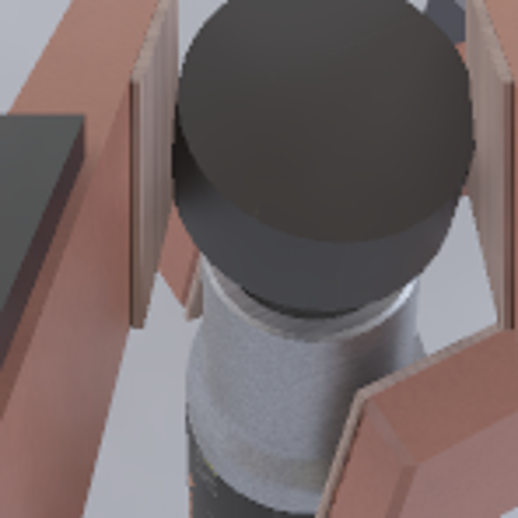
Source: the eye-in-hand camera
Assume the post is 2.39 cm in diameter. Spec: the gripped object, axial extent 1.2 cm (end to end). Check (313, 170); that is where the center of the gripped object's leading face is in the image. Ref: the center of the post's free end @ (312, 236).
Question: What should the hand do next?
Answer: Tilt the gripped object's rear end 5.9° left and 7.1° to the far side, pivoting on its leading end. Shift the gripped object 6.1 mm to the far side. Then slide it straight on.
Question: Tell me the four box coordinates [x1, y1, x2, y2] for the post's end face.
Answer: [205, 149, 417, 334]
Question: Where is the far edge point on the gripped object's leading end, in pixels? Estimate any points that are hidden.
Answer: (319, 47)
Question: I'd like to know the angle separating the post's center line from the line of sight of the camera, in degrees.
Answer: 36.7
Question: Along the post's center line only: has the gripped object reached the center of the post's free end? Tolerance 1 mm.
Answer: No
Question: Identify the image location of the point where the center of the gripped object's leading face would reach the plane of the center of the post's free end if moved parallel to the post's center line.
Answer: (310, 287)
